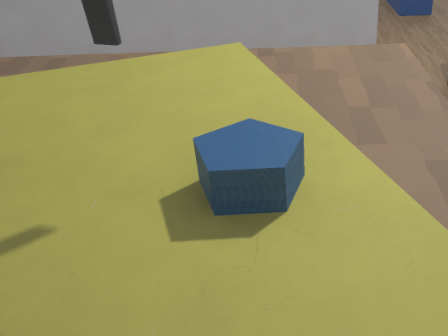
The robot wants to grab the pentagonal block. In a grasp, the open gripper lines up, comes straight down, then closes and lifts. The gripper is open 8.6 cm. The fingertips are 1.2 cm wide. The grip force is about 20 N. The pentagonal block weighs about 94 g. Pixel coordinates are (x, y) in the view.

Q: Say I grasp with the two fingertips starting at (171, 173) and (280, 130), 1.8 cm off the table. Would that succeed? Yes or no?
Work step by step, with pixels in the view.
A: Way in: clear.
The fingers overlap it by 1.4 cm from their tips.
Width at the pads: 5.1 cm
Once gripped, the pads press on it about 20° from head-on.
Weight: about 94 g
Center of mass: (250, 165), 2.3 cm horizontally from the middle of where it's gripped
The pads can hold that.
Answer: Yes
